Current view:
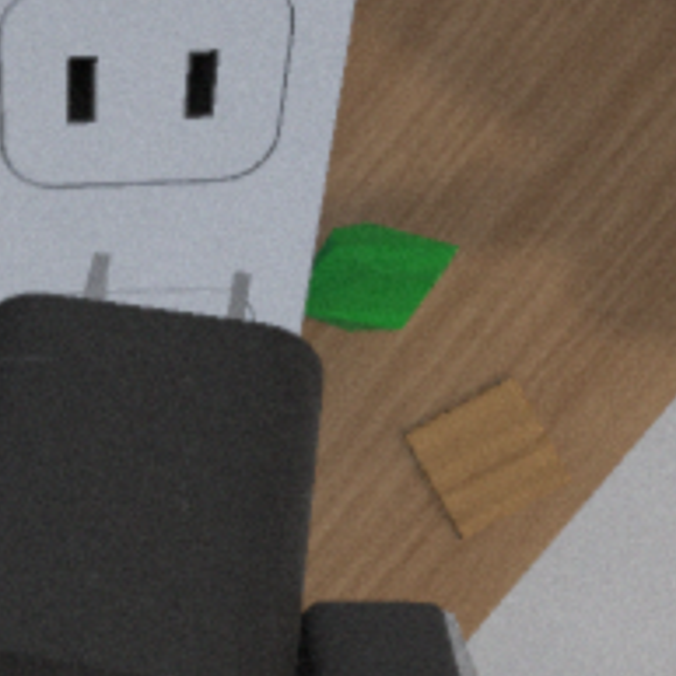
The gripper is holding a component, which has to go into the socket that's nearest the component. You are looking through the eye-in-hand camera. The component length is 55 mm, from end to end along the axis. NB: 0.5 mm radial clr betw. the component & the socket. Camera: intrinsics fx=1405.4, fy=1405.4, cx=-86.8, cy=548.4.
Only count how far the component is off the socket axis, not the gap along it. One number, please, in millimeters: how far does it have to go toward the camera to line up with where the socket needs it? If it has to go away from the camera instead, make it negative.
+1 mm
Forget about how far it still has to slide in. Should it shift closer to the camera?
Yes
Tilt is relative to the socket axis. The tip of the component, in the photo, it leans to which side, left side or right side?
right
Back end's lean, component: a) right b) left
b
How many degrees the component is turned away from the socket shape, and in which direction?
2.8° clockwise
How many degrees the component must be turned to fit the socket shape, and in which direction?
2.8° counterclockwise
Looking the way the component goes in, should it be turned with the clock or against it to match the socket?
Against it
